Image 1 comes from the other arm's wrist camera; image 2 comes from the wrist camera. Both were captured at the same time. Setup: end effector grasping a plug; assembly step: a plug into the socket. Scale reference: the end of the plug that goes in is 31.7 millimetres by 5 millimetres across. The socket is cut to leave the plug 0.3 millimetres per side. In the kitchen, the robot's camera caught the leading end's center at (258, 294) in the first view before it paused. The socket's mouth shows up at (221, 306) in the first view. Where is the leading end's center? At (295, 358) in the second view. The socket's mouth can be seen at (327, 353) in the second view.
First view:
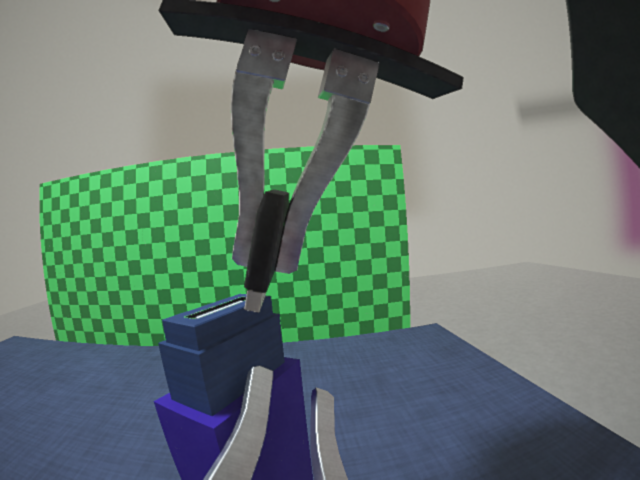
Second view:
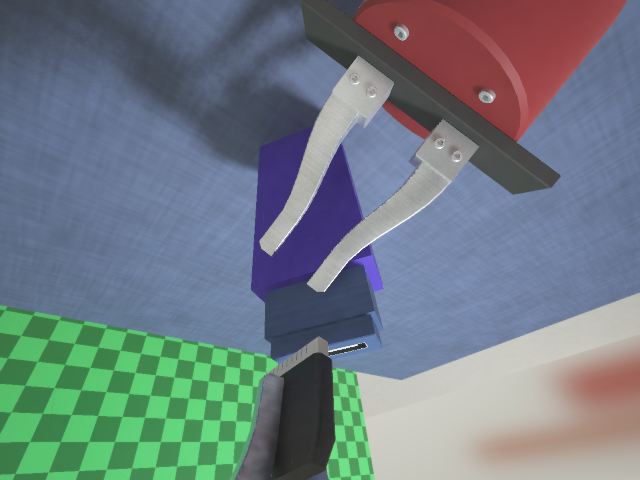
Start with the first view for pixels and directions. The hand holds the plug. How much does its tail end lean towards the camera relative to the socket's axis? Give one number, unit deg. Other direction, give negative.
12
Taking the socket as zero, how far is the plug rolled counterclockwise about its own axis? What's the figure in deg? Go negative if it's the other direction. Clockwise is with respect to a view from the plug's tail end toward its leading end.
26
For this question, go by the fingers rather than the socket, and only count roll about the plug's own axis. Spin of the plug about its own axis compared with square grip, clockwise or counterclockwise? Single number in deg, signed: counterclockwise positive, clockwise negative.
-9
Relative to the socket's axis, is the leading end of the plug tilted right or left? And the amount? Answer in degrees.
Left, 14 degrees
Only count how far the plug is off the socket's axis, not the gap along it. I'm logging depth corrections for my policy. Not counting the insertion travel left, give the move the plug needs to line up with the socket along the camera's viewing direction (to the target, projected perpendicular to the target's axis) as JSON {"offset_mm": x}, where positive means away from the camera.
{"offset_mm": -1.2}
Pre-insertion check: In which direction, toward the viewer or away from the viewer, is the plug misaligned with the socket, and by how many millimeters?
Away from the viewer, 1.2 mm
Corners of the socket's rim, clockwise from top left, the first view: (183, 317), (241, 296), (252, 297), (195, 319)
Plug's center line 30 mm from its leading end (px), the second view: (287, 447)
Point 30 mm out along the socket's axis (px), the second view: (338, 441)
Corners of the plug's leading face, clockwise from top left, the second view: (264, 374), (318, 335), (328, 341), (274, 379)
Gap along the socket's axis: 3.0 mm
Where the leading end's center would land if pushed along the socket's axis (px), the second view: (294, 351)
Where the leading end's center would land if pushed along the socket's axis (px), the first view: (259, 302)
